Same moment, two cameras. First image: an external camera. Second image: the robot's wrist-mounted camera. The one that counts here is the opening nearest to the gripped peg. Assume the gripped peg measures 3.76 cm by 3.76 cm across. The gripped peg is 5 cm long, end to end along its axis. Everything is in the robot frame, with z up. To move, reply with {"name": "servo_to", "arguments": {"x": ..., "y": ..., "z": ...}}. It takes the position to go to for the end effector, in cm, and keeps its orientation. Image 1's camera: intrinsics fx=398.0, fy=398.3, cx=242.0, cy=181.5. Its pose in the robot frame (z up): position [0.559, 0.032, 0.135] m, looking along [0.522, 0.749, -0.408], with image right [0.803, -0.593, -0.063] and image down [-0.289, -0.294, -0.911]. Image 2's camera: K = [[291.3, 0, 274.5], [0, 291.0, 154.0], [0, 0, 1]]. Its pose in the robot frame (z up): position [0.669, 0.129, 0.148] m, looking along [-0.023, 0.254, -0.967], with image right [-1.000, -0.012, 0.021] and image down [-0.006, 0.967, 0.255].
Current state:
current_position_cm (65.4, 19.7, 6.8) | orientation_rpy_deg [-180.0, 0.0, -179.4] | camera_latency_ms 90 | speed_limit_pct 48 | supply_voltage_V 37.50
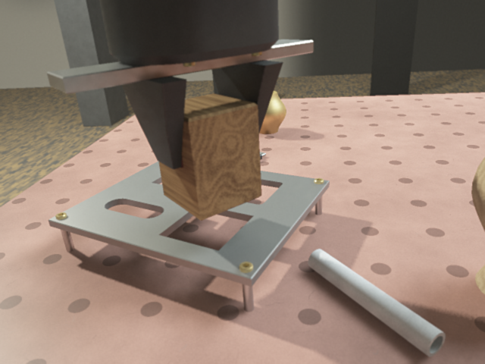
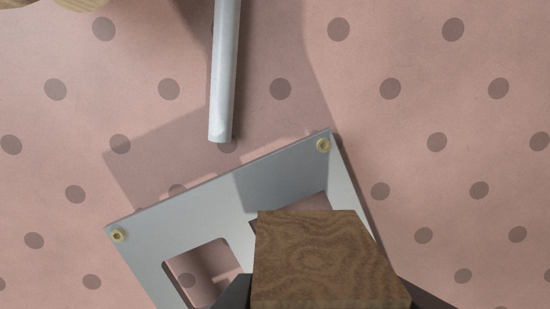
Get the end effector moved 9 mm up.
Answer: {"name": "servo_to", "arguments": {"x": 65.4, "y": 19.7, "z": 7.7}}
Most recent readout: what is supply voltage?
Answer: 37.50 V
